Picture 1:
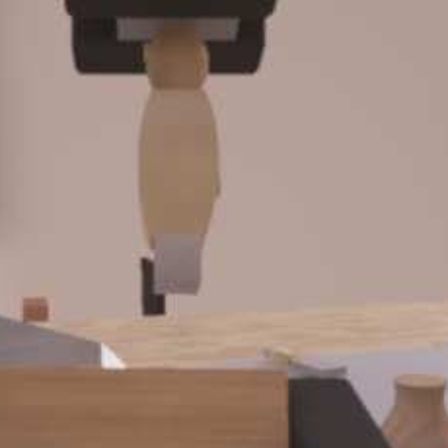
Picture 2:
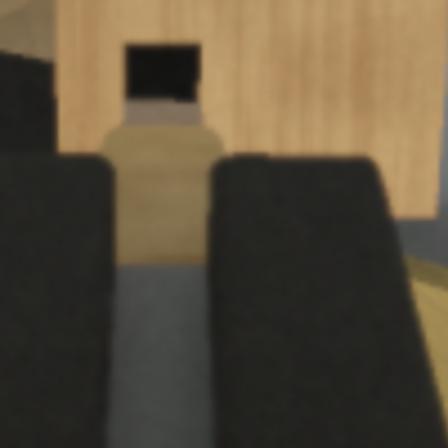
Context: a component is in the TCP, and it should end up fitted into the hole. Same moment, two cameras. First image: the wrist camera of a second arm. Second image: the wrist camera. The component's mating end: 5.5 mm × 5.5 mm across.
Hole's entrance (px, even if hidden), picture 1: (175, 378)
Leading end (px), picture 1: (176, 288)
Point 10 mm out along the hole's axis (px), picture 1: (175, 295)
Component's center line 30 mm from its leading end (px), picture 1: (177, 59)
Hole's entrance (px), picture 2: (161, 78)
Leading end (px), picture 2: (162, 136)
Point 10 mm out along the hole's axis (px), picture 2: (161, 130)
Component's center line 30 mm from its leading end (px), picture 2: (160, 353)
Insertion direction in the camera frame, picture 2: [0.00, -0.37, 0.93]
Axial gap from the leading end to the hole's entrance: 10.8 mm
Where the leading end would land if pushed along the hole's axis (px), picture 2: (162, 79)
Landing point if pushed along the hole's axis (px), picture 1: (176, 378)
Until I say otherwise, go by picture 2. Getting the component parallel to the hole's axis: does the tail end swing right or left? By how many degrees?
0°
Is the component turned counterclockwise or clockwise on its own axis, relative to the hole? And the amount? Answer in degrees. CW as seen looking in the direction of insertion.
0°
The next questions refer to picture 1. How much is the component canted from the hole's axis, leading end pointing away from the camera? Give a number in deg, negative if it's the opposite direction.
0
